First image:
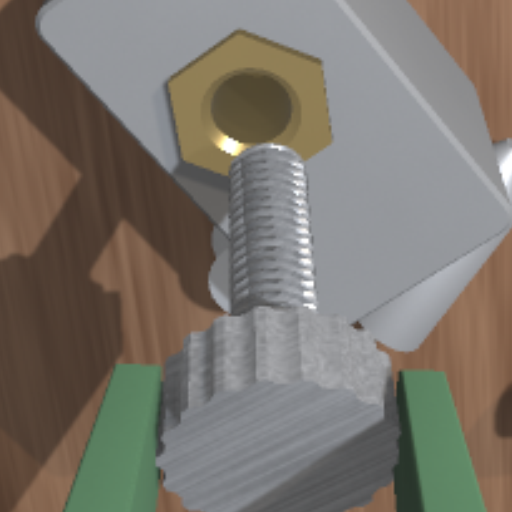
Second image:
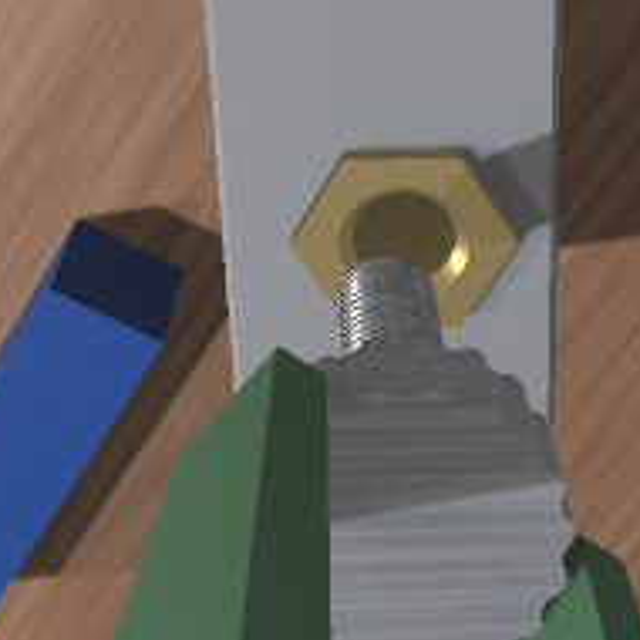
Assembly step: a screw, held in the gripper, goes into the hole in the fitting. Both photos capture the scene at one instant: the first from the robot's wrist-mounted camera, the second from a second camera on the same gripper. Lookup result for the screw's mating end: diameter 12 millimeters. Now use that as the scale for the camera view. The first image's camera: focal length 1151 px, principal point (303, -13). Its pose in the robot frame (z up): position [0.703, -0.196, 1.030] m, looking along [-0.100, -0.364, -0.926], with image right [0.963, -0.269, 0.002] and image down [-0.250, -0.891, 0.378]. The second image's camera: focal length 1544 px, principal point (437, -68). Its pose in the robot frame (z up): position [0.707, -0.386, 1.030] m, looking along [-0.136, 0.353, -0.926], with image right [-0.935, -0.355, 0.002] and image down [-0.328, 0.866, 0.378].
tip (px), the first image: (267, 170)
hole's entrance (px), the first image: (251, 113)
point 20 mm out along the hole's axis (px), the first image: (245, 178)
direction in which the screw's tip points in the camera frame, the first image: [-0.06, -0.55, 0.83]
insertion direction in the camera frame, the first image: [0.00, -0.38, 0.93]
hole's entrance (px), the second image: (403, 244)
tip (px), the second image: (385, 300)
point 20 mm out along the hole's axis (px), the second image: (400, 343)
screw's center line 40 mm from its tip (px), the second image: (403, 487)
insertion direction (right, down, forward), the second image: [0.00, -0.38, 0.93]
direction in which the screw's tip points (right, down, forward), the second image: [-0.07, -0.19, 0.98]
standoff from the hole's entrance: 15.8 mm
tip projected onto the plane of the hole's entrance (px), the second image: (389, 225)
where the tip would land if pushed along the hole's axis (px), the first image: (270, 120)
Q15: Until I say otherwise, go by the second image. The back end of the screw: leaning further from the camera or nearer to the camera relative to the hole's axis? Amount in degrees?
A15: nearer, 11.2 degrees
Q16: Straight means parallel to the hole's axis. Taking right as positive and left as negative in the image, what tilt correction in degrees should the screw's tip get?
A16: 3.7°
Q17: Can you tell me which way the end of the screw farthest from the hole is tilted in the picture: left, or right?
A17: Right
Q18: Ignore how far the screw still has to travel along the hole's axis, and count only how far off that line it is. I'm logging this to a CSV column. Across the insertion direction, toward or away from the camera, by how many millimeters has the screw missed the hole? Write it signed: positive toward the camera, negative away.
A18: 2.7
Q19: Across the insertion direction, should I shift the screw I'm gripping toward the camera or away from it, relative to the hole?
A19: I should shift it away from the camera.
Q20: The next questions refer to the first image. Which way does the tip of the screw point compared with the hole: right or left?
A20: Left
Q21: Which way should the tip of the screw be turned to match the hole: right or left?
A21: Right
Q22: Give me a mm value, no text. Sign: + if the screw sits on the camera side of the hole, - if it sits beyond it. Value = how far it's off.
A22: -1.0
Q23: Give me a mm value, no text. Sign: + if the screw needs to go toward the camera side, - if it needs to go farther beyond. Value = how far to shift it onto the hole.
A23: 1.0
